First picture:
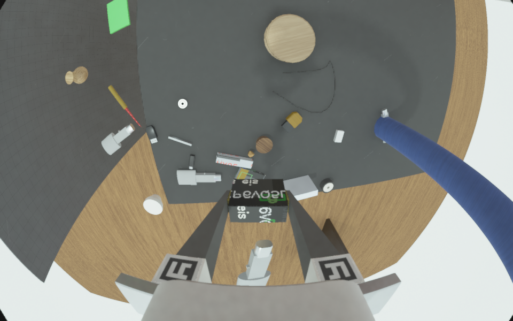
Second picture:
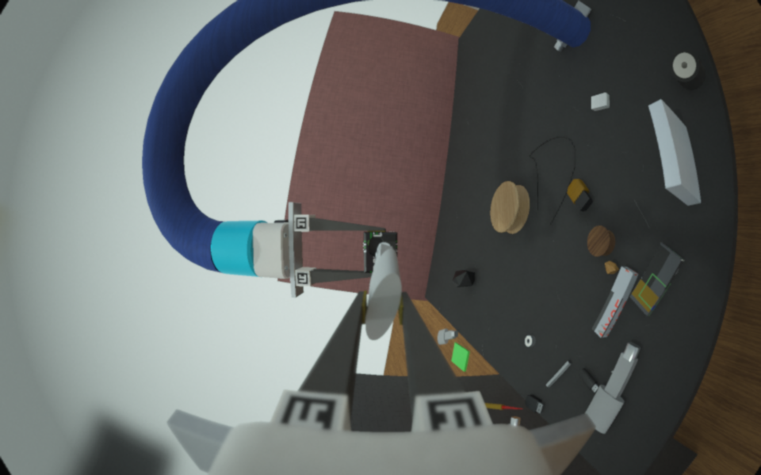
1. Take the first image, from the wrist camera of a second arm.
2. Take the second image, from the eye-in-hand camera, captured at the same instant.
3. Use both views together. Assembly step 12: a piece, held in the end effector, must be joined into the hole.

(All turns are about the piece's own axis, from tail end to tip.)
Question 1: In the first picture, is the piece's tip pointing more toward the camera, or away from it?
Toward
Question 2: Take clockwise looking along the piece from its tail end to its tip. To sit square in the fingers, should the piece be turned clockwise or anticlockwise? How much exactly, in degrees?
16° anticlockwise
